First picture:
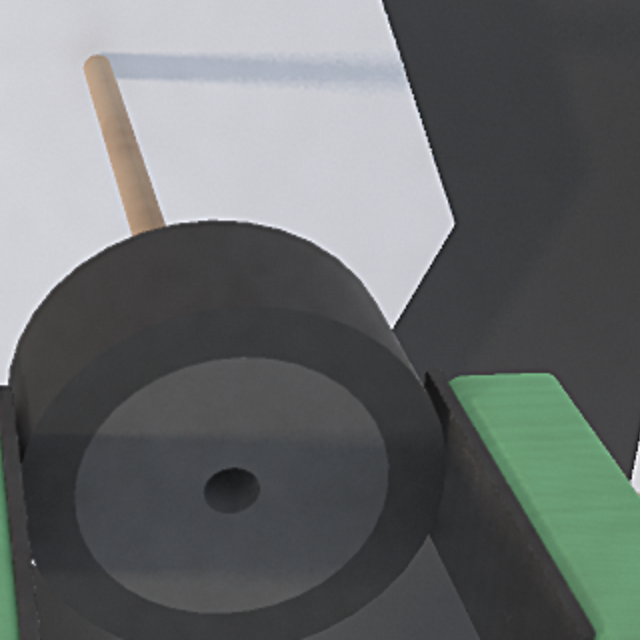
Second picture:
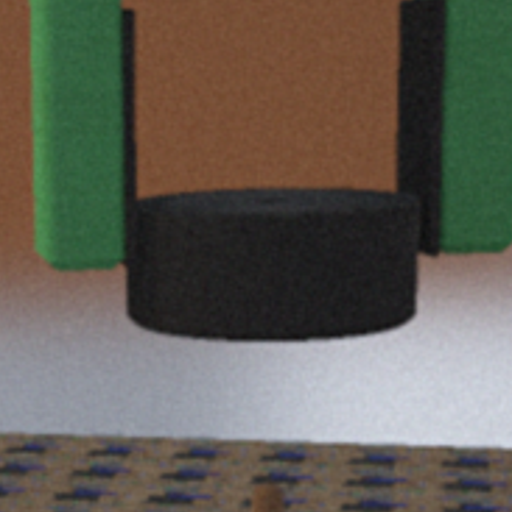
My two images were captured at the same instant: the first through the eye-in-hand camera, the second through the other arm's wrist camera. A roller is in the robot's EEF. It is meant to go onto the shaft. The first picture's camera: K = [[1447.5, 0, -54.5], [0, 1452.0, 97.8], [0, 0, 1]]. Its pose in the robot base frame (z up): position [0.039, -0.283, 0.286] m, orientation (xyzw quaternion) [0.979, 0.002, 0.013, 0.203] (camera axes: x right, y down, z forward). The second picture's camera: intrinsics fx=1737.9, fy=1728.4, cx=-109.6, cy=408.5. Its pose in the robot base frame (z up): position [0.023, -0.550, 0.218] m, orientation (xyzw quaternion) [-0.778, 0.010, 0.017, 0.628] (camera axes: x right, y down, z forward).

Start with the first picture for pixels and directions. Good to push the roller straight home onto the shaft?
Yes. It's lined up and straight, so push it straight on.
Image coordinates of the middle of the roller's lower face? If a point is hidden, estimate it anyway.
(198, 386)
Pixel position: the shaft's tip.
(160, 266)
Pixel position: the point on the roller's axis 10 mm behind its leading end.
(222, 461)
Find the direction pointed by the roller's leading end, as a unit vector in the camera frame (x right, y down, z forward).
[-0.02, -0.40, 0.92]
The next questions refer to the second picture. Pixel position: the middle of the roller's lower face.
(269, 318)
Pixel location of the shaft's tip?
(268, 485)
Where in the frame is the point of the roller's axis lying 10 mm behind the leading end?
(269, 232)
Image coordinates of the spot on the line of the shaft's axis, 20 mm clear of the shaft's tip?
(269, 316)
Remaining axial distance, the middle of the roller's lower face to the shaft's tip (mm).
19.8 mm
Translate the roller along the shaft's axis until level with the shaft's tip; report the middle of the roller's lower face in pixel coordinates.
(268, 485)
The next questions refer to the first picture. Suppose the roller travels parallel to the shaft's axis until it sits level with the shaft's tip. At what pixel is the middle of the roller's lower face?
(160, 266)
